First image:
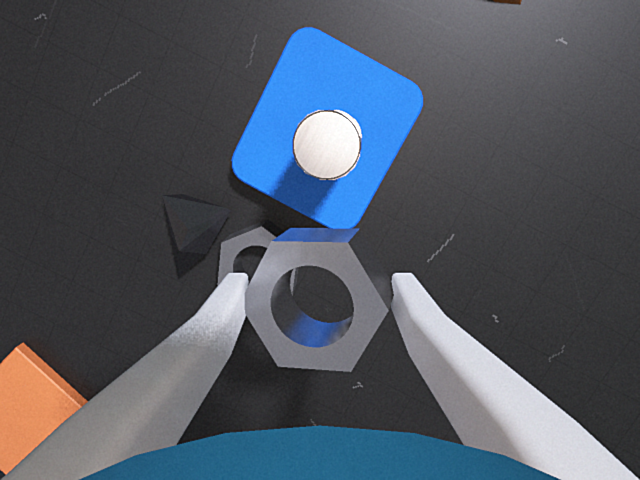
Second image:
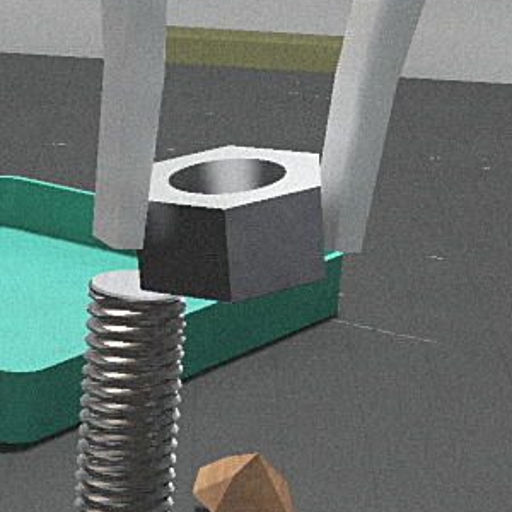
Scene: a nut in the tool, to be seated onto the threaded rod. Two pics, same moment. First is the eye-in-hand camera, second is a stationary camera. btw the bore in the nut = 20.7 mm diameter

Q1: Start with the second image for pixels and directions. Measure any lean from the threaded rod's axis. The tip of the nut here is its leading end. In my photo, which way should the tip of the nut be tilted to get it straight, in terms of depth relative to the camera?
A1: Toward the camera
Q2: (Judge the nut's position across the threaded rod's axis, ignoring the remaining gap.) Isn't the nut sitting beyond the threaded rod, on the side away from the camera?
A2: No
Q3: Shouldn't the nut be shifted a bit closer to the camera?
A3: No
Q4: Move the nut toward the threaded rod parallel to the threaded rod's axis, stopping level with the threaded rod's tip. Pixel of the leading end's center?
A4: (227, 339)
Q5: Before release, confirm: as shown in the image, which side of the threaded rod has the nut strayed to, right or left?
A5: Right
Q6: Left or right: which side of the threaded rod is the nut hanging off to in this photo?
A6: right
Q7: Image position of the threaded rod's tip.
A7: (138, 283)
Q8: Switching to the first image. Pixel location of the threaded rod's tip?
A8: (326, 145)
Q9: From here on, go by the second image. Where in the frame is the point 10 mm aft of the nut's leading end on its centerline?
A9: (229, 214)
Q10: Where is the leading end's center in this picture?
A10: (233, 267)
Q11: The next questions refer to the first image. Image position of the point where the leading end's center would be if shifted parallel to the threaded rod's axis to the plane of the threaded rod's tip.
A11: (329, 272)
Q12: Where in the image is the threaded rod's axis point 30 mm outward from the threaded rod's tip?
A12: (318, 152)
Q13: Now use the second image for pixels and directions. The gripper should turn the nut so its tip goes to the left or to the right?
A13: So the tip goes to the left.
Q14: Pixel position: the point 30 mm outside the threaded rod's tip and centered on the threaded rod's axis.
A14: (148, 131)
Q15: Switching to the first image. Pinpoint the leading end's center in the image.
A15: (327, 286)
